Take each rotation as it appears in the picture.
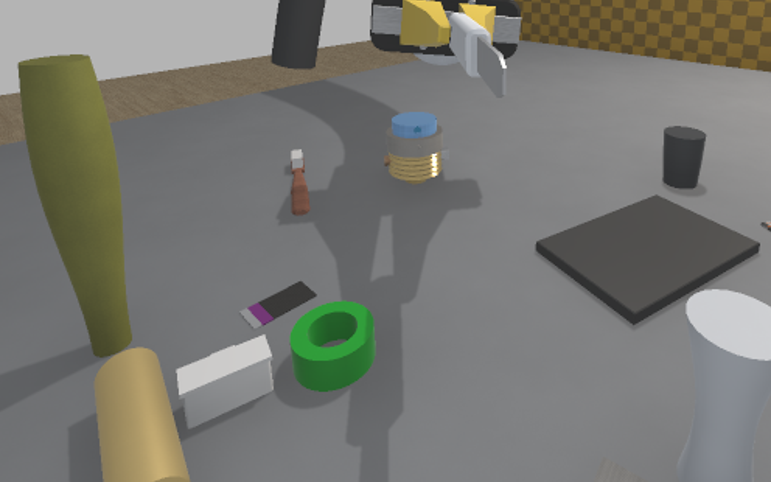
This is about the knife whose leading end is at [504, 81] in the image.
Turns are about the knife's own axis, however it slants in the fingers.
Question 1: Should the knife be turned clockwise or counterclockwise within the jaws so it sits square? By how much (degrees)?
5.8° clockwise
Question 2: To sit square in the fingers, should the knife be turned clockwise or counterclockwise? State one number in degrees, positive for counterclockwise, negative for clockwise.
-5.8
